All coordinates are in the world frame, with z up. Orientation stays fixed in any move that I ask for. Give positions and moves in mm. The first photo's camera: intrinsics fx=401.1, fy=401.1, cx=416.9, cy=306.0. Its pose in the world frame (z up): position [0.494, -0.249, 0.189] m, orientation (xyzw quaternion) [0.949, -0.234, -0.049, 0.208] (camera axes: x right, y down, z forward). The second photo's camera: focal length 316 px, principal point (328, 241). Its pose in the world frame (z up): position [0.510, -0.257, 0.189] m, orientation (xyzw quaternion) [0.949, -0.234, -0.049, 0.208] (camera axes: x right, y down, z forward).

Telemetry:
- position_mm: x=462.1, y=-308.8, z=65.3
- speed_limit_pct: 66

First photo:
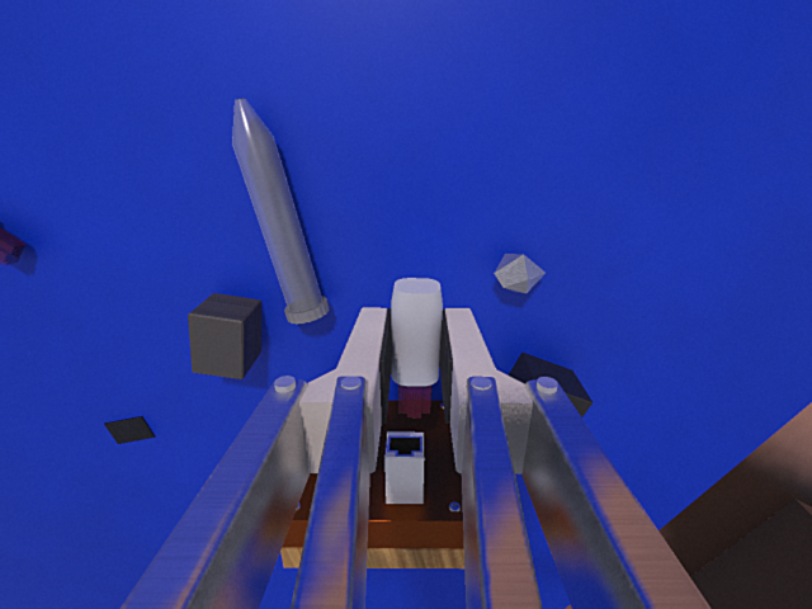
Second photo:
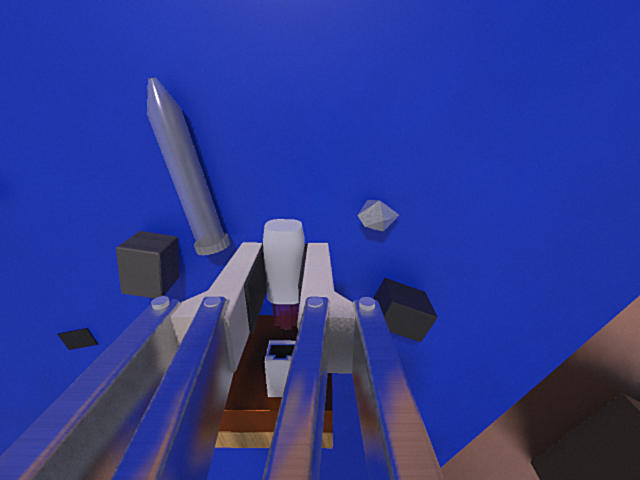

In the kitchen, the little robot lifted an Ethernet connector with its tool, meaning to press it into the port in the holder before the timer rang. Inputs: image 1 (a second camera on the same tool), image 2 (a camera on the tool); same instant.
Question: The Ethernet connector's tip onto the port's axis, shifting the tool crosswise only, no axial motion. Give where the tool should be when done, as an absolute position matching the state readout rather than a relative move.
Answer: x=459.1, y=-307.2, z=65.3

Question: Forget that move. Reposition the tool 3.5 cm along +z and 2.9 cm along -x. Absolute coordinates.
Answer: x=433.1, y=-308.8, z=100.3
